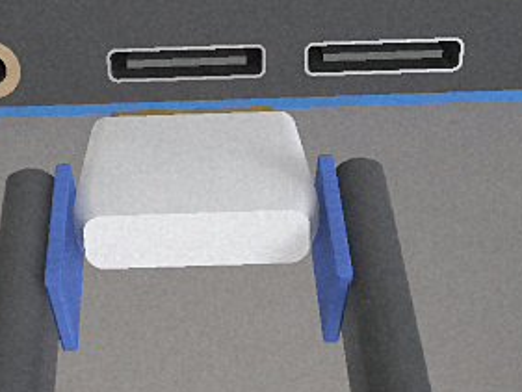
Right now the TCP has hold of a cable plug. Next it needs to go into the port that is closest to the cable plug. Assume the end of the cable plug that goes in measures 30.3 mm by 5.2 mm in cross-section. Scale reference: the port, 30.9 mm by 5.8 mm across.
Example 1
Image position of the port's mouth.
(186, 63)
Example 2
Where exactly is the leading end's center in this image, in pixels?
(193, 120)
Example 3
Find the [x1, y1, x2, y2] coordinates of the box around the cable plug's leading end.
[110, 105, 274, 136]
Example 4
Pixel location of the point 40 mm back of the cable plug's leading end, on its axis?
(196, 226)
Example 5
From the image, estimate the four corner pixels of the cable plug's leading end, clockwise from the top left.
(110, 110), (274, 105), (274, 131), (112, 136)
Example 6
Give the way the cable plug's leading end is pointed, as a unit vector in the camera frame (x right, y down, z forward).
[-0.01, -0.39, 0.92]
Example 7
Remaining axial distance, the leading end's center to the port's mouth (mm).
18.6 mm
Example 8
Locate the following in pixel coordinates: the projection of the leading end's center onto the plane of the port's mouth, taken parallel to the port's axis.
(191, 86)
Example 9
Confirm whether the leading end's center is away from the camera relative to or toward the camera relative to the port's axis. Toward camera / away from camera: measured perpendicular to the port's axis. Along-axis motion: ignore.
away
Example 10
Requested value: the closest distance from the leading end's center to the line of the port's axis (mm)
5.1 mm
